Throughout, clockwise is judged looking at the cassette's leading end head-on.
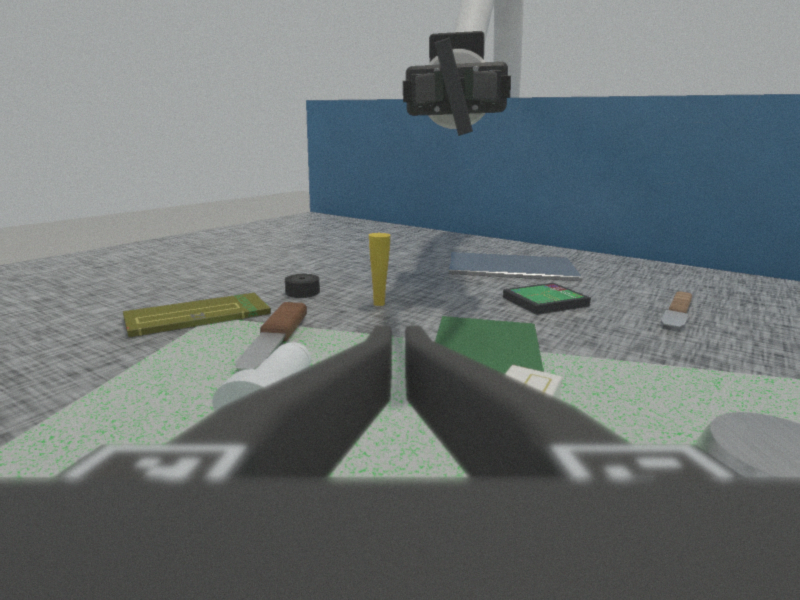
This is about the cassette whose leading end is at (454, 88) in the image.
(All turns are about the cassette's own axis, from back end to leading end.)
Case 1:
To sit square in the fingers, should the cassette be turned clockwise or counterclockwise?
Clockwise
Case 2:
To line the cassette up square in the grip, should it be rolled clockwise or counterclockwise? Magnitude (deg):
Clockwise, 15 deg
